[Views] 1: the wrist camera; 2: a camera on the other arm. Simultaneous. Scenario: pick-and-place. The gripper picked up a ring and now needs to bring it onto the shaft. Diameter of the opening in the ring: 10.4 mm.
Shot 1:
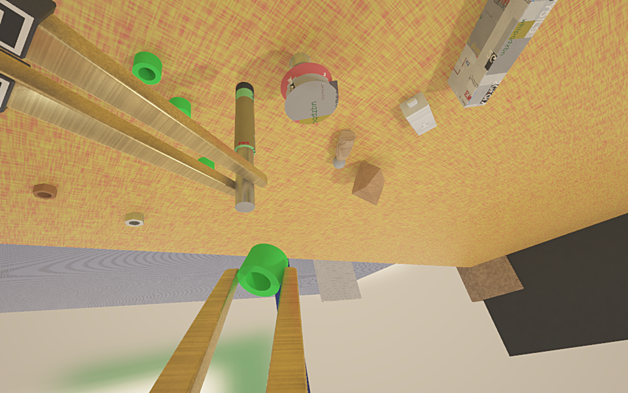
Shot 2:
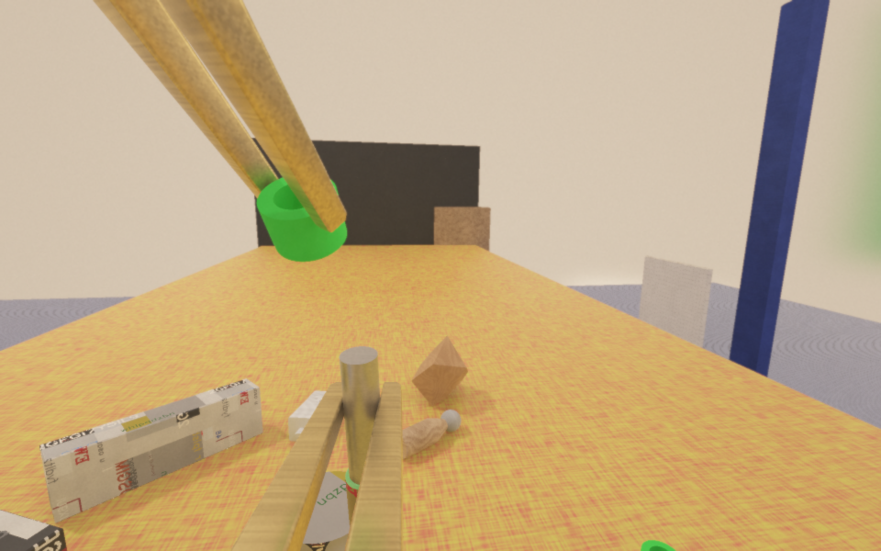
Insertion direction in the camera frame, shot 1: [-0.14, -0.81, 0.57]
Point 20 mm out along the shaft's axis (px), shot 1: (245,244)
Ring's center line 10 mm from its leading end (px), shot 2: (300,205)
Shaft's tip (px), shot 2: (358,355)

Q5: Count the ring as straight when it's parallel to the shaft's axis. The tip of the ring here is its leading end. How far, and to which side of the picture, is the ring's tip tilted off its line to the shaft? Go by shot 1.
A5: 22° to the right

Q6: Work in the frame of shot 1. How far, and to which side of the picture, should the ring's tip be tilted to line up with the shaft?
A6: 22° to the left
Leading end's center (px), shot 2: (311,237)

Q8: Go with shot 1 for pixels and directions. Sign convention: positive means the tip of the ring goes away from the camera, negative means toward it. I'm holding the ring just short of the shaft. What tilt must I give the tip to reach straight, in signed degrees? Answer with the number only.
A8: -21

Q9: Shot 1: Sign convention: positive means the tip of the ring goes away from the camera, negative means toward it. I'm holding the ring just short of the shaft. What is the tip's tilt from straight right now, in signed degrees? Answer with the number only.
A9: 21
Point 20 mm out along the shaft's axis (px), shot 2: (353,280)

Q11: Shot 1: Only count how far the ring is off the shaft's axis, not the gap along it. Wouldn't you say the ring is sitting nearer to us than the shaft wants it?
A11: Yes
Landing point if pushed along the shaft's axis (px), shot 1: (265,200)
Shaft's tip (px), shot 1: (244,207)
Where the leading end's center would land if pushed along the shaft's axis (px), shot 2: (322,347)
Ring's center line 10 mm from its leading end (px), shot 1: (260,276)
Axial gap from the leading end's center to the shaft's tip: 29.7 mm
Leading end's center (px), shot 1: (268,258)
